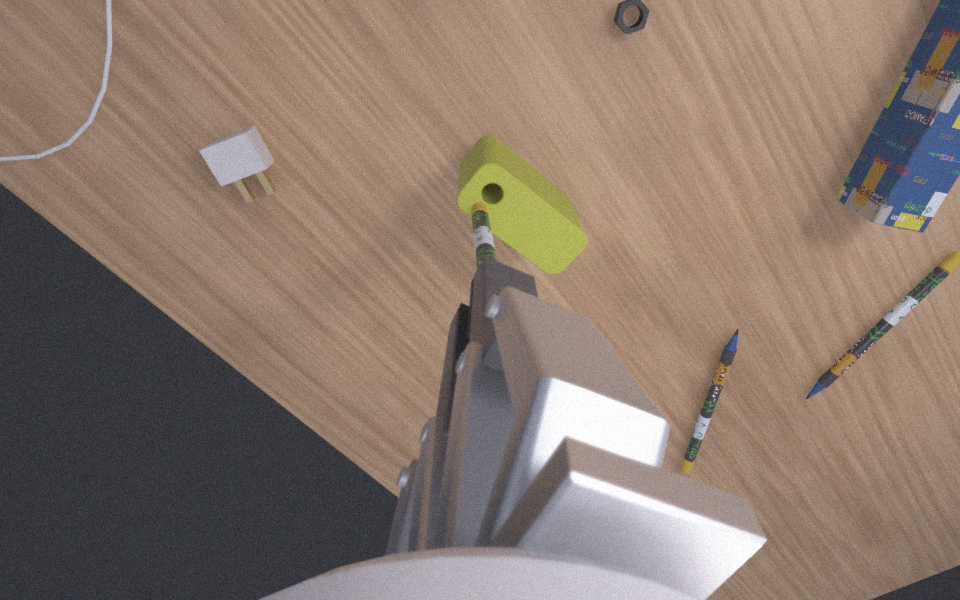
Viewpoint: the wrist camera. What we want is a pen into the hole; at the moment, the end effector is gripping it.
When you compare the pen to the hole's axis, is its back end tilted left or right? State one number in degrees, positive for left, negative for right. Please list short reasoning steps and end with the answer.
Leading end at [479, 209]
50 mm back along its center line: [485, 251]
If it were straight, that would be at [480, 260]
The difference has a component of 5.1 px right
At about 2.75 px/mm, that's 5.1 / 2.75 = 1.9 mm
Its back end leans asin(1.9 / 50) = 2° that way, so its leading end points left
Answer: -2
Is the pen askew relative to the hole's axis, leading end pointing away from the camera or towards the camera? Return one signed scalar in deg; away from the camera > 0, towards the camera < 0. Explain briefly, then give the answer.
If it were straight, the pen would be seen about 22° from end-on
It's seen about 18° from end-on
Its back end leans 22 - 18 = 4° towards the camera, so its leading end points away from the camera
Answer: 4
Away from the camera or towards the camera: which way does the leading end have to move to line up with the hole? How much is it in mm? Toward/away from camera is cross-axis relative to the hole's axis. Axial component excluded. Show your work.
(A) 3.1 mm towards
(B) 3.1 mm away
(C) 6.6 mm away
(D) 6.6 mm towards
Leading end at [479, 209], hole at [492, 194]
Gap along the axis ≈ 0.4 mm
Pushed straight in, it lands at [479, 209]
Its miss has a component of 14.3 px away from the camera
Scale that way ≈ 2.17 px/mm
Offset = 14.3 / 2.17 = 6.6 mm
Answer: D
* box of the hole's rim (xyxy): [481, 183, 503, 204]
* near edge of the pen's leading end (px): [478, 203]
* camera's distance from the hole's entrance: 25.3 cm
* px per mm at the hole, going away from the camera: 2.2
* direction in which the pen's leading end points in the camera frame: [-0.06, -0.44, 0.90]
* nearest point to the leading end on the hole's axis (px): [492, 194]
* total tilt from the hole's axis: 5 degrees
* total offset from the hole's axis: 9.0 mm
